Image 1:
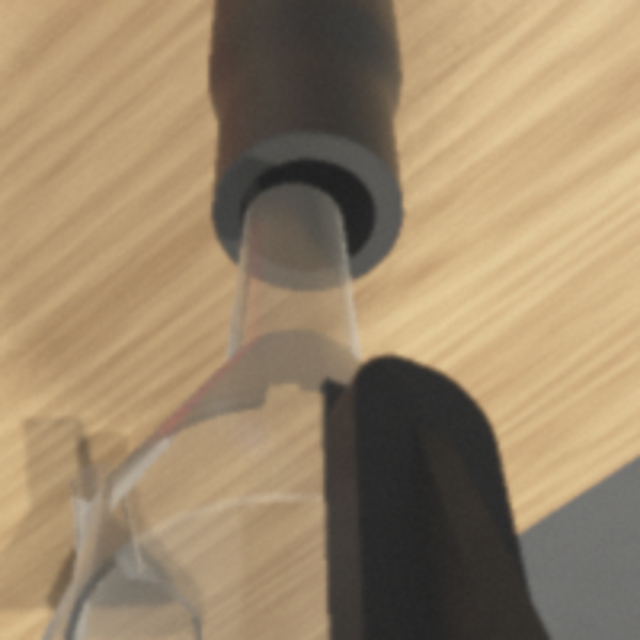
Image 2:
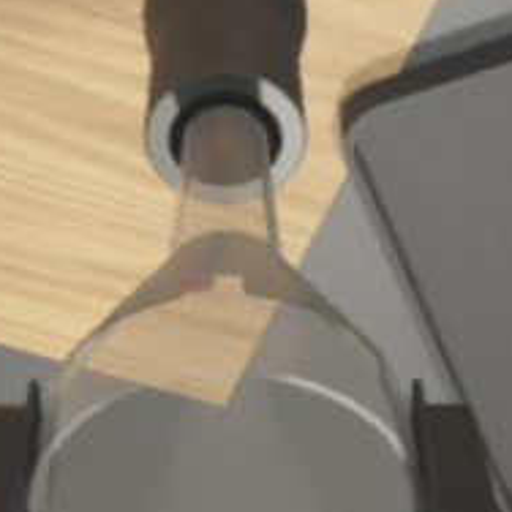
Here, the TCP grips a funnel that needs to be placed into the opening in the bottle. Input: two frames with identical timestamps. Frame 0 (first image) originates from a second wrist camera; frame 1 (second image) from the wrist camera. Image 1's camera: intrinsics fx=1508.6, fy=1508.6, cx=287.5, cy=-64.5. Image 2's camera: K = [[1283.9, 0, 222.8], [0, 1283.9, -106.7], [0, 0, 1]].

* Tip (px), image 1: (293, 224)
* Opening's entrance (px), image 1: (307, 216)
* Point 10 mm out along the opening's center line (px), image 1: (308, 269)
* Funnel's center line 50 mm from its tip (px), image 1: (294, 575)
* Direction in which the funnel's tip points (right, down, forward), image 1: [0.00, -0.43, 0.90]
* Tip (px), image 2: (225, 140)
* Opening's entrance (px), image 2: (225, 140)
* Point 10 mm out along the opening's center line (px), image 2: (225, 185)
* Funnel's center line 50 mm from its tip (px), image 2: (225, 439)
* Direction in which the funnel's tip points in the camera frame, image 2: [0.00, -0.43, 0.90]
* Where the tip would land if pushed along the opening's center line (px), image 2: (225, 128)
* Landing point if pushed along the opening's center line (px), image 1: (292, 210)
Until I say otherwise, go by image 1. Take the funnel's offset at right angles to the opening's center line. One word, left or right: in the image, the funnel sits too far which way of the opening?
left
